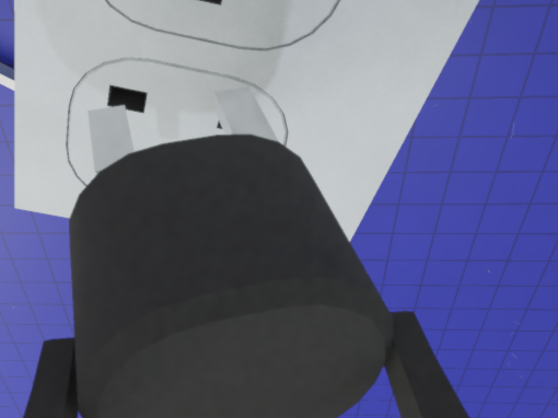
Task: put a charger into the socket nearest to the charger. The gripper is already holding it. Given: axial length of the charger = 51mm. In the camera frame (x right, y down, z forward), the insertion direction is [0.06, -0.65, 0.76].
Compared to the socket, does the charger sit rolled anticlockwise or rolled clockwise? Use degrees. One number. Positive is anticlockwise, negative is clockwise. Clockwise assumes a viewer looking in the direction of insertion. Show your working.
Across its tip, its midline runs from [97, 162] to [248, 138]
Matched to the socket, that would run from [97, 147] to [246, 153]
So it's rolled about 14° anticlockwise
Answer: 14

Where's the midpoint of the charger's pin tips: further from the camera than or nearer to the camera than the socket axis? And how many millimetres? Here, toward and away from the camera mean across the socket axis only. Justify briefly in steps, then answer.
Tip at [174, 150], socket at [174, 147]
Gap along the axis ≈ 10.4 mm
Pushed straight in, it lands at [179, 117]
Its miss has a component of 30.4 px nearer to the camera
Scale that way ≈ 3.92 px/mm
Offset = 30.4 / 3.92 = 7.8 mm
Answer: 7.8 mm nearer

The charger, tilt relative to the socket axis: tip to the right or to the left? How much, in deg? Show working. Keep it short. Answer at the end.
Tip at [174, 150]
50 mm back along its center line: [244, 383]
If it were straight, that would be at [134, 404]
The difference has a component of 103.6 px to the right
At about 8.13 px/mm, that's 103.6 / 8.13 = 12.7 mm
Its rear end leans asin(12.7 / 50) = 15° that way, so its tip points to the left
Answer: 15 degrees left

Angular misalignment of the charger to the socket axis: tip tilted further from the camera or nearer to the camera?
Further

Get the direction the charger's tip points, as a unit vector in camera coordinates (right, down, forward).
[-0.21, -0.59, 0.78]

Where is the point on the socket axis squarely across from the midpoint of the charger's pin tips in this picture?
[169, 181]
